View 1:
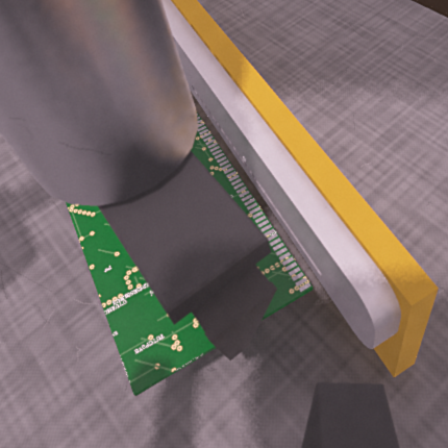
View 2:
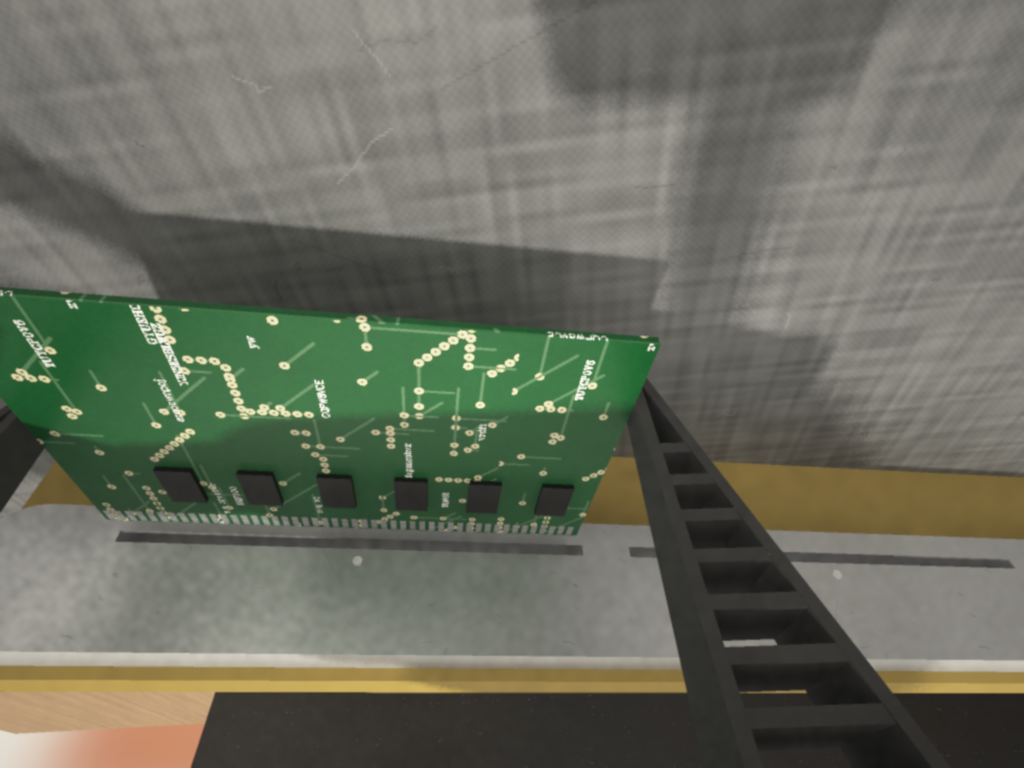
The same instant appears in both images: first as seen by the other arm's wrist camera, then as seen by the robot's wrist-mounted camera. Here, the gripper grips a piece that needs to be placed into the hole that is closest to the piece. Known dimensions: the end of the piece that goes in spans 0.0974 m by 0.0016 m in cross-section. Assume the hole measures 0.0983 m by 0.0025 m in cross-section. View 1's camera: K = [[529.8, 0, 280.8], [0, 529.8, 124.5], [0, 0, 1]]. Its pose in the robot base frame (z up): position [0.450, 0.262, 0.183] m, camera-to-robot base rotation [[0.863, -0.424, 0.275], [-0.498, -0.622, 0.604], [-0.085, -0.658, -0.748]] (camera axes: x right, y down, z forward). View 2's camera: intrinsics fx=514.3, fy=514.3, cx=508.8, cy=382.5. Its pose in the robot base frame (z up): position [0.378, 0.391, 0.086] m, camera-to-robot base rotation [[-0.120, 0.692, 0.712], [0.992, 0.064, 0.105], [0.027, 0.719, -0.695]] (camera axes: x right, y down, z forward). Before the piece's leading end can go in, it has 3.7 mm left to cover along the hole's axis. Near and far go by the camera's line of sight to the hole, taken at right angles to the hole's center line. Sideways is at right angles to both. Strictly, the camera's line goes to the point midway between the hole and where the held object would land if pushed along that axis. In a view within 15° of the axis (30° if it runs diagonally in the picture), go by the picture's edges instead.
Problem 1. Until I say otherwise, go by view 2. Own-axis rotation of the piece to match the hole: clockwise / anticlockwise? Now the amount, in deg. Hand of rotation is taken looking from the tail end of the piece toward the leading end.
0.0 deg
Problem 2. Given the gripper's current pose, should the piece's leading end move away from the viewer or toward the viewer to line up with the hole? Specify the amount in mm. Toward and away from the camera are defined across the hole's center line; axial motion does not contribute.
2.7 mm toward
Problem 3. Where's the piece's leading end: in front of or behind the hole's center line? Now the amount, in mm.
2.7 mm behind
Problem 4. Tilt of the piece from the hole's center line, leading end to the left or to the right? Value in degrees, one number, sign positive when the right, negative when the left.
0.0
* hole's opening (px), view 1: [246, 166]
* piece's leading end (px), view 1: [240, 177]
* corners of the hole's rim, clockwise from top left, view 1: [193, 86], [318, 269], [318, 272], [194, 91]
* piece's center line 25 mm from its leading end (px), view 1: [176, 210]
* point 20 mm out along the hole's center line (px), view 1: [195, 191]
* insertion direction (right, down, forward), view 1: [0.86, -0.42, 0.27]
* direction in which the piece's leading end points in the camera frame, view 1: [0.86, -0.42, 0.27]
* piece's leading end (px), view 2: [353, 525]
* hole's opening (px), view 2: [360, 543]
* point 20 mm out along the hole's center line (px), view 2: [351, 493]
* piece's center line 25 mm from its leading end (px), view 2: [339, 456]
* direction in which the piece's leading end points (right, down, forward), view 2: [-0.12, 0.69, 0.71]
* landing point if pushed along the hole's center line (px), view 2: [354, 533]
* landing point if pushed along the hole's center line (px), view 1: [249, 173]
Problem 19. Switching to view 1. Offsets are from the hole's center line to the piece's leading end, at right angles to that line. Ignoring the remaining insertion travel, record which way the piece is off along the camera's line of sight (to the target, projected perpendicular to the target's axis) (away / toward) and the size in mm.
Away, 0.9 mm
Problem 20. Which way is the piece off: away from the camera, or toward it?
away
